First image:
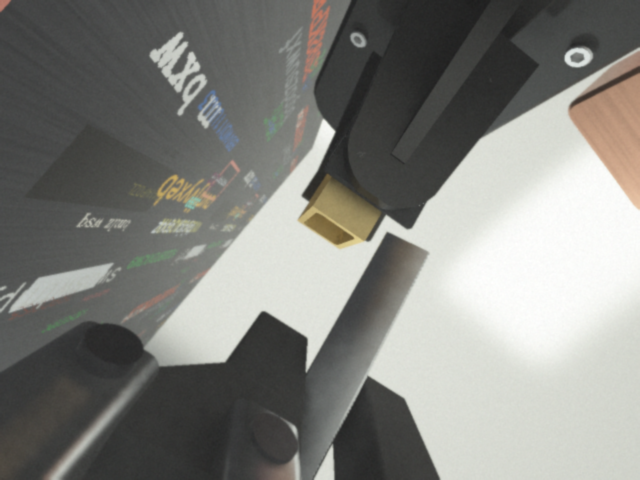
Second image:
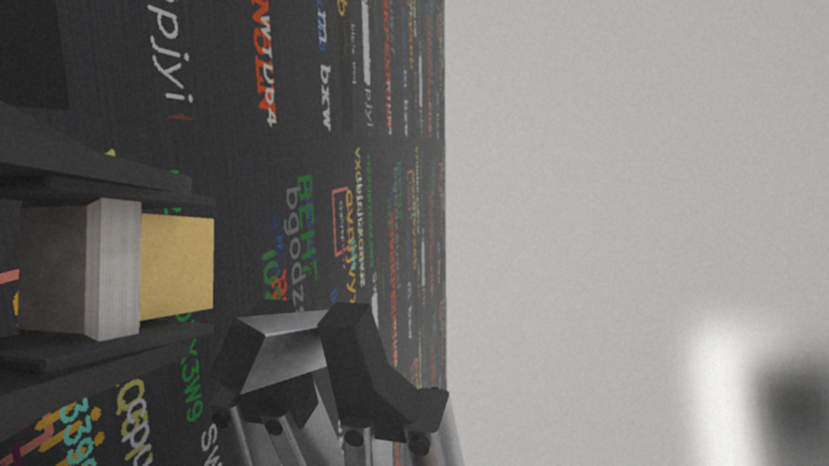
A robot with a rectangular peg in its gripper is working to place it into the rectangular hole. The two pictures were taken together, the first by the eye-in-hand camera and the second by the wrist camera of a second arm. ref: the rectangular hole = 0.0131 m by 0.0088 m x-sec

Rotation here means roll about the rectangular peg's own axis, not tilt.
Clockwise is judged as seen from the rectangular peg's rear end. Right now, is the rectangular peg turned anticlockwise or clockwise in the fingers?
anticlockwise
